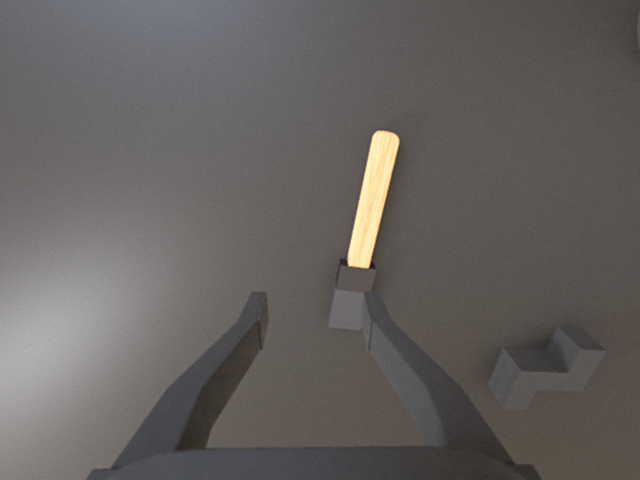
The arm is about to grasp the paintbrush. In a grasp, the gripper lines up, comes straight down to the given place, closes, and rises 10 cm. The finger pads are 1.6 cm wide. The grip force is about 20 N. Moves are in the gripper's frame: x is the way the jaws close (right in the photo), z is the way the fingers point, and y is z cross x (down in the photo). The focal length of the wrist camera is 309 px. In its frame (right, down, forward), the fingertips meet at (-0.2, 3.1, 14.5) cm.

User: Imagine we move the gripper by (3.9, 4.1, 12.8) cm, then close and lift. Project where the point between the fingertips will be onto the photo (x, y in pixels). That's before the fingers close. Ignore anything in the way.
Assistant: (357, 256)

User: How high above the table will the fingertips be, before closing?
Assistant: 0.7 cm

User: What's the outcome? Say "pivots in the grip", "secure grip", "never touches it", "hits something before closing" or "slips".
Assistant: secure grip

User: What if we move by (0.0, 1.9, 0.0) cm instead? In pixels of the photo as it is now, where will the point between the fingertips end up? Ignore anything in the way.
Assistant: (315, 337)

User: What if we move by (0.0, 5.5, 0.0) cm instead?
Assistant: (315, 388)

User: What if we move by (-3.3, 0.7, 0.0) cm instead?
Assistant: (245, 319)

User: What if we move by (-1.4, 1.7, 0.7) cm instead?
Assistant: (287, 325)
